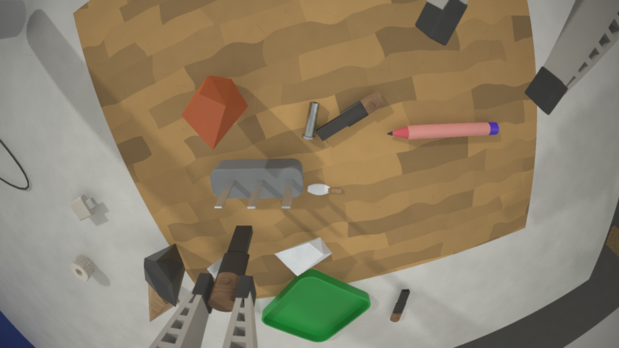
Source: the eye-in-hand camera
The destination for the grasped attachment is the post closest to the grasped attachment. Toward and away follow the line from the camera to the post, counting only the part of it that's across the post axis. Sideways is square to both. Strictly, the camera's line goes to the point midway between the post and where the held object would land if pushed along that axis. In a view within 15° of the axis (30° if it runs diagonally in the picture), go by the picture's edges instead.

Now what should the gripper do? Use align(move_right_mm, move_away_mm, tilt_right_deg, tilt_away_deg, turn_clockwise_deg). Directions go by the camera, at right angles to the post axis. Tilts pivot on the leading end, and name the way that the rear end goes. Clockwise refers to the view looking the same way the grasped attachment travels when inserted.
align(0.0, 0.0, 0, 0, 0)
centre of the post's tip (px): (251, 207)
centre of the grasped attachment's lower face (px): (244, 229)
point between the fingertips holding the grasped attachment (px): (228, 283)
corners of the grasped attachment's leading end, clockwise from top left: (236, 225), (252, 225), (253, 232), (237, 232)
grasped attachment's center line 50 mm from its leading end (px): (226, 288)
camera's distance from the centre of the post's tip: 19.9 cm
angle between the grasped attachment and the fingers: 0°
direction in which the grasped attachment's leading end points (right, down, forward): [-0.01, -0.42, 0.91]
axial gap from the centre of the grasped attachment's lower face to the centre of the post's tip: 2.51 cm
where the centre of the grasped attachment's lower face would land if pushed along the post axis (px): (251, 207)
